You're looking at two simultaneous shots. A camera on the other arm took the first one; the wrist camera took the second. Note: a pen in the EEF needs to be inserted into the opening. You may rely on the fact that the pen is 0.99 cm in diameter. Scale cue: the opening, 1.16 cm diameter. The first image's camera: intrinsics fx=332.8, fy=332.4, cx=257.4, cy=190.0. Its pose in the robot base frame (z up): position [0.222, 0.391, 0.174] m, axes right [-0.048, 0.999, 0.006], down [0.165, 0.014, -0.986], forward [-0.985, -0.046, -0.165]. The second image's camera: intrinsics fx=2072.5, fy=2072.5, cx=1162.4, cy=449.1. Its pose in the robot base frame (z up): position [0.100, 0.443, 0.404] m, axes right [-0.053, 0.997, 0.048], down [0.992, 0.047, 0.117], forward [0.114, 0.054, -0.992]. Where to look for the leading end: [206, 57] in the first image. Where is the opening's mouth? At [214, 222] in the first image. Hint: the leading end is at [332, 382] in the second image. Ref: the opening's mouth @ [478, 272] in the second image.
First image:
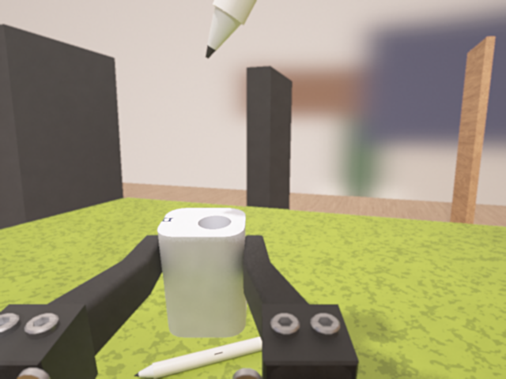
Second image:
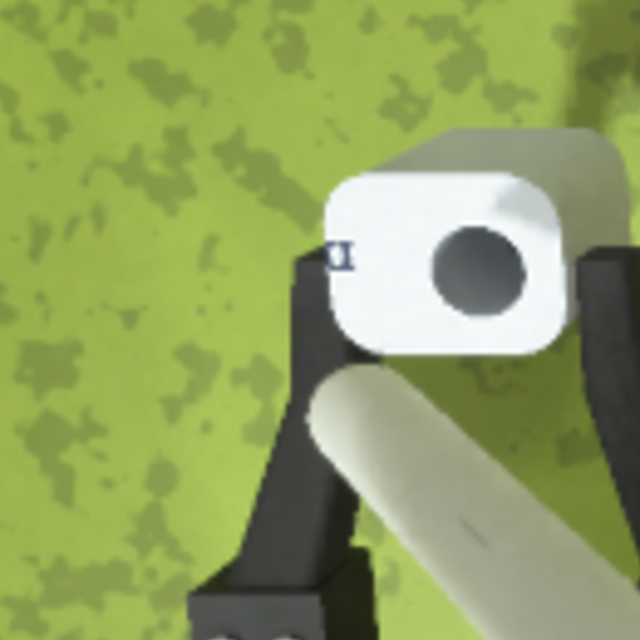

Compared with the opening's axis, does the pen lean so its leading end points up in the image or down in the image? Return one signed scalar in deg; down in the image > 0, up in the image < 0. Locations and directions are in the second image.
-1

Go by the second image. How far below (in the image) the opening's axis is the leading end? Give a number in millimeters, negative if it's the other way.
-0.1

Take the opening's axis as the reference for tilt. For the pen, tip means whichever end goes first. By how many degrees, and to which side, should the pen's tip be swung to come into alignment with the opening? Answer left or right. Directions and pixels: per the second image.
31 degrees, right
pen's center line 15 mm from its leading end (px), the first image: [232, 8]
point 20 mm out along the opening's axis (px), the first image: [211, 165]
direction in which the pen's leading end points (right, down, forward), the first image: [-0.52, 0.80, 0.30]
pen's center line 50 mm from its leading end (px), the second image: [477, 530]
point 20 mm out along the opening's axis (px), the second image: [430, 309]
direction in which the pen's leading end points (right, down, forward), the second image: [-0.55, -0.26, 0.79]
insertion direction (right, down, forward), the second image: [-0.04, -0.29, 0.96]
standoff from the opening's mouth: 52.5 mm
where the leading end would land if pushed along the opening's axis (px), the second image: [478, 271]
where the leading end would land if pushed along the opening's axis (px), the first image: [214, 222]

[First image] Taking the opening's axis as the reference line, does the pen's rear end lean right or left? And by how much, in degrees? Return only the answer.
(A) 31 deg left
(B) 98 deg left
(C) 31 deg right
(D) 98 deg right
C

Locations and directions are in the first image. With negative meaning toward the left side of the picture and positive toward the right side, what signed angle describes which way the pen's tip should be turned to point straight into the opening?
+31°
